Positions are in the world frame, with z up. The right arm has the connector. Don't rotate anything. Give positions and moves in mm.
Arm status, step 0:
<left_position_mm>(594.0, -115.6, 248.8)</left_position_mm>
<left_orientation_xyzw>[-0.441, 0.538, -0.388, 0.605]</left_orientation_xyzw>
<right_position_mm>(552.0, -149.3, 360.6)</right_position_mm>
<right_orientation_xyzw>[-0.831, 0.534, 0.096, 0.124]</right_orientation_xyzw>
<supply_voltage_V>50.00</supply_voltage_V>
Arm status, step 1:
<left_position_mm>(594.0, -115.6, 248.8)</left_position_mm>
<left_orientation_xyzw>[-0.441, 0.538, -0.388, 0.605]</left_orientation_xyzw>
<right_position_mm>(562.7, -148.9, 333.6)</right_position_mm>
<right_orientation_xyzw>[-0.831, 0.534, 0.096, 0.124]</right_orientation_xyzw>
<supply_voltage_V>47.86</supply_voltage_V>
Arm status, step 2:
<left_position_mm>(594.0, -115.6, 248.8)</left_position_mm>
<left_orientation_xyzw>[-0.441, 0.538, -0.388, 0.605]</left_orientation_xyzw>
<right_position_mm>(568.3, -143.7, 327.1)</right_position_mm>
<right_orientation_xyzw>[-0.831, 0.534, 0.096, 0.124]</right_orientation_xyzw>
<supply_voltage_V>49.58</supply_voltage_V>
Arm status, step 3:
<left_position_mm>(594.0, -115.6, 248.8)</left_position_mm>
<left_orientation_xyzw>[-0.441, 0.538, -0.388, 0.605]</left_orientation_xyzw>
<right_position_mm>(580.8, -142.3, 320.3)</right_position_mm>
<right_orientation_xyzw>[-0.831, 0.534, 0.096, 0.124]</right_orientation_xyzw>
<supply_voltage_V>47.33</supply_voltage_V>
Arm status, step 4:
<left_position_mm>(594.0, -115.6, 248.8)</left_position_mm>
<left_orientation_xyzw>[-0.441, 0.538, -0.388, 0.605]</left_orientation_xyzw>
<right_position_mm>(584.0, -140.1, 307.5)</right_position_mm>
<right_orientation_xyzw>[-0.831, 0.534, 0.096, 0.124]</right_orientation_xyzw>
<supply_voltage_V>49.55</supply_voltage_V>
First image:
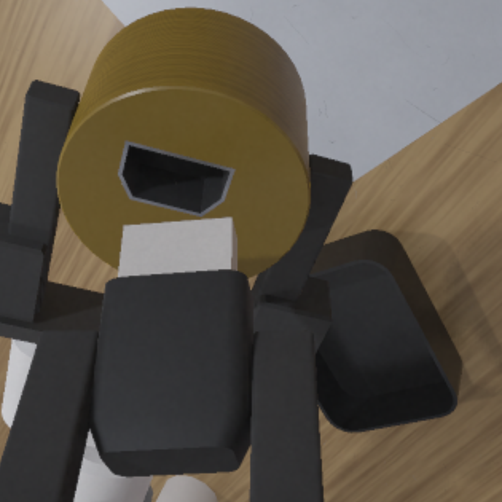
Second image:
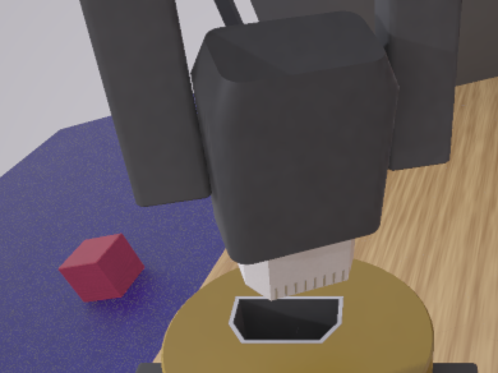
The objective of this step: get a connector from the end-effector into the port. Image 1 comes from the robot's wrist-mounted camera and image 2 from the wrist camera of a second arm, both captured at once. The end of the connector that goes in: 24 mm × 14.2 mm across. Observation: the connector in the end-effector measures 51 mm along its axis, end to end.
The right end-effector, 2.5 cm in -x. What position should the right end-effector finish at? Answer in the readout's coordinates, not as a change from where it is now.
(559.0, -140.1, 307.5)
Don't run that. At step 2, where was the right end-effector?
(568.3, -143.7, 327.1)
